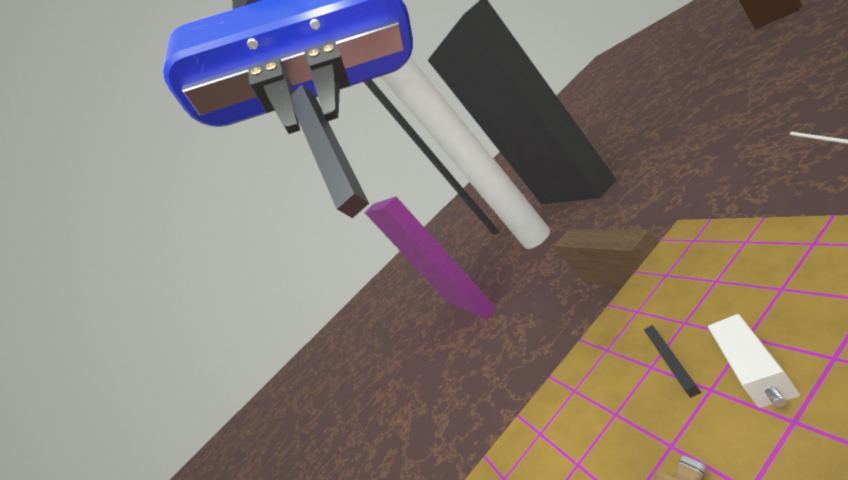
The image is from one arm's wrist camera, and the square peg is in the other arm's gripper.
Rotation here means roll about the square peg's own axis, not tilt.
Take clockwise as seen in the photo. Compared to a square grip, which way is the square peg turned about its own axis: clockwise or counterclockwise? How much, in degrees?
25° counterclockwise

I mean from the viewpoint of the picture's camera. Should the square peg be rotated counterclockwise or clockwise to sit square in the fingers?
clockwise
